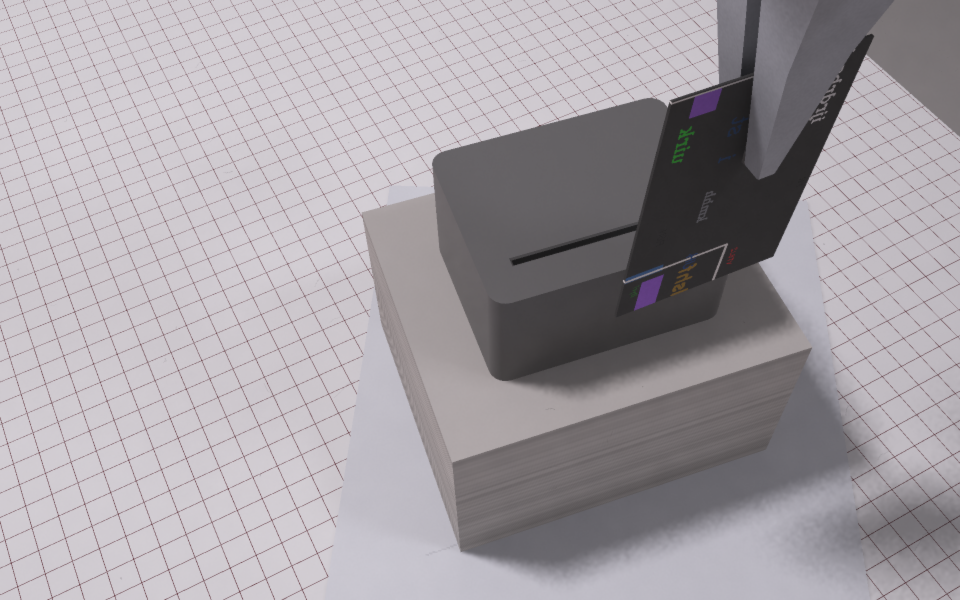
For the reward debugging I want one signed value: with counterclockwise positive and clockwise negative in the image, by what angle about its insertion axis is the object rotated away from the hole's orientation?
6°
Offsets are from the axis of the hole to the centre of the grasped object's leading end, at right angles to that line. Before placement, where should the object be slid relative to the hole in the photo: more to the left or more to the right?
It should be slid more to the left.
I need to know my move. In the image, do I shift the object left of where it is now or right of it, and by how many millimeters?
Left of it, 32 mm
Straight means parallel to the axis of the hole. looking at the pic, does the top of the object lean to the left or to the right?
right
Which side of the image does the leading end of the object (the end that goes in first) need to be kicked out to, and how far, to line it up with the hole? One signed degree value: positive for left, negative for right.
-3°
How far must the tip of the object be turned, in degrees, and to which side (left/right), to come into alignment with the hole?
3 degrees, right
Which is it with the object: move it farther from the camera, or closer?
Move it farther from the camera, 18 mm.
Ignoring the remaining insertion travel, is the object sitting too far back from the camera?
No.
